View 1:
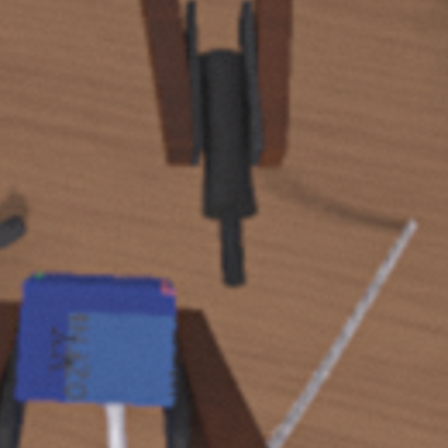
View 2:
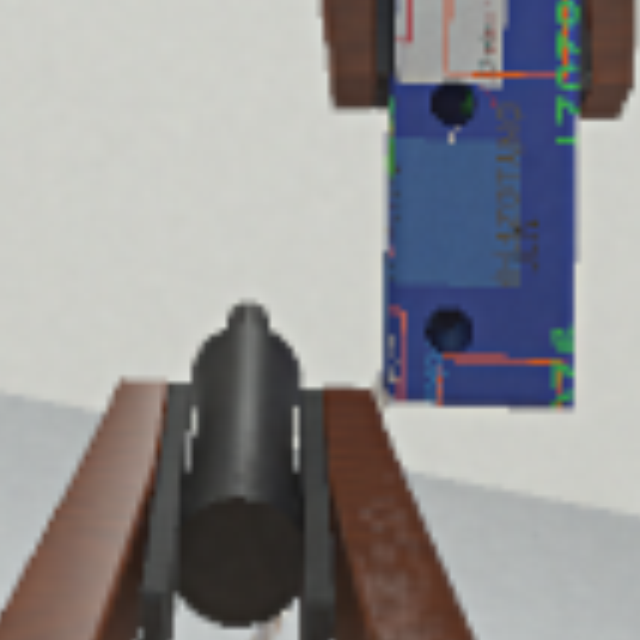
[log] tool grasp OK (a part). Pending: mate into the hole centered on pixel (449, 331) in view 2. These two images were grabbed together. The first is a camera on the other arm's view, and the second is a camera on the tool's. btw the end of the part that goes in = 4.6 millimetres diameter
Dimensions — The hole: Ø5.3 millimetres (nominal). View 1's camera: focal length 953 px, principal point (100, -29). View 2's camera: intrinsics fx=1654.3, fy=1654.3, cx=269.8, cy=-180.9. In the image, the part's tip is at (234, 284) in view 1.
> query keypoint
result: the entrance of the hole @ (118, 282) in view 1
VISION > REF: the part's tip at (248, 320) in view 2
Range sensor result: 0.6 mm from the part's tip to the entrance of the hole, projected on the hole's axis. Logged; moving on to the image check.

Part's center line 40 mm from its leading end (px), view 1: (222, 94)
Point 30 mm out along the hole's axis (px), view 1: (123, 126)
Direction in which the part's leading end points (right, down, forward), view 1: [-0.01, 0.84, -0.54]
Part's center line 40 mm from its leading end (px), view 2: (240, 511)
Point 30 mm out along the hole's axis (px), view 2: (476, 388)
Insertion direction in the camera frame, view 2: [0.02, 0.13, 0.99]
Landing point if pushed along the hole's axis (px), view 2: (248, 319)
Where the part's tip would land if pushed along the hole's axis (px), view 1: (234, 287)
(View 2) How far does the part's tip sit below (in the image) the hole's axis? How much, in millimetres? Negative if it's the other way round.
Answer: -1
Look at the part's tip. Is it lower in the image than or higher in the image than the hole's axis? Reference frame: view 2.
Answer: Higher
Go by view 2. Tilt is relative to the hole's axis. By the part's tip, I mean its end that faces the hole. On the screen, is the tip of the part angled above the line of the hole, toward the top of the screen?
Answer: Yes
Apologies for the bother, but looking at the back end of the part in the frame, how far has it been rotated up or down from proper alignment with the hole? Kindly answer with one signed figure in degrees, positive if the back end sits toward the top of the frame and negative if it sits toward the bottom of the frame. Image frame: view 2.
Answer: -13.9°
